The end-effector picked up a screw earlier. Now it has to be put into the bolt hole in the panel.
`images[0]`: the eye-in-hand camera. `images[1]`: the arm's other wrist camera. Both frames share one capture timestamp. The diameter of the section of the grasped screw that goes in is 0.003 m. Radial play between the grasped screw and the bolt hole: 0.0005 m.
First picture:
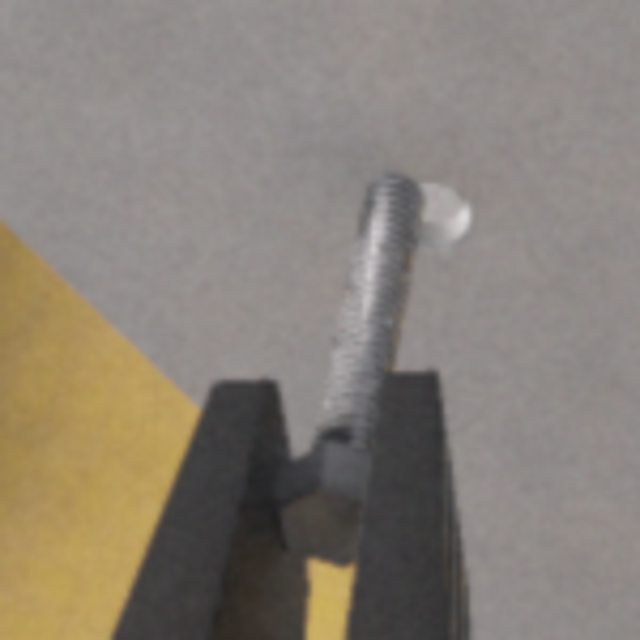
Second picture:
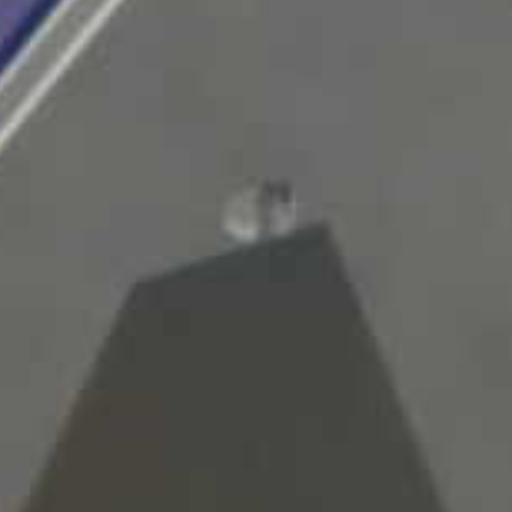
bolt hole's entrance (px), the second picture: [248, 216]
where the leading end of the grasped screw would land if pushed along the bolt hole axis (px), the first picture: [398, 175]
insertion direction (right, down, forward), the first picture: [-0.10, -0.60, 0.79]
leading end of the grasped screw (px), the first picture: [395, 195]
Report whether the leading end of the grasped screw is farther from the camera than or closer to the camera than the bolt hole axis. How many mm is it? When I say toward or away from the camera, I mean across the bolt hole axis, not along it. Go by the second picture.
closer, 1.9 mm
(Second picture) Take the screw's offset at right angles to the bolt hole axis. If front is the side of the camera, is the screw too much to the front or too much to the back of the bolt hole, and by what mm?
Too much to the front, 1.9 mm.
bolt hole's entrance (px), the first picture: [429, 218]
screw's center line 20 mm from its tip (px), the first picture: [343, 466]
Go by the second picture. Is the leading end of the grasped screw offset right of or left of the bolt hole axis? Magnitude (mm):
right, 2.3 mm
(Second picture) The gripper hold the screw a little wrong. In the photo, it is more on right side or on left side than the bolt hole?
Right side
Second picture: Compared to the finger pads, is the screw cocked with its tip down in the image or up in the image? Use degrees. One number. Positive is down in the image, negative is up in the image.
3
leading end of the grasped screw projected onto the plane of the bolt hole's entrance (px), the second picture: [278, 189]
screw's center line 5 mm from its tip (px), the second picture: [278, 224]
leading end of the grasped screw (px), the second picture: [279, 198]
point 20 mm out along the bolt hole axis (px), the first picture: [404, 472]
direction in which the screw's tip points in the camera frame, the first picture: [-0.05, -0.63, 0.77]
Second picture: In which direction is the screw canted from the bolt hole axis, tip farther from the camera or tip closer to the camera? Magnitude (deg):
farther, 2 deg
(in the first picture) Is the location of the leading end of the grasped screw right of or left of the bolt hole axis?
left
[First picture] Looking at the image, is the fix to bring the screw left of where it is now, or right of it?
The fix is to bring it right.
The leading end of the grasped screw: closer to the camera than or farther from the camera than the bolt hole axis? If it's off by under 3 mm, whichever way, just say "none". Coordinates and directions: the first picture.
none
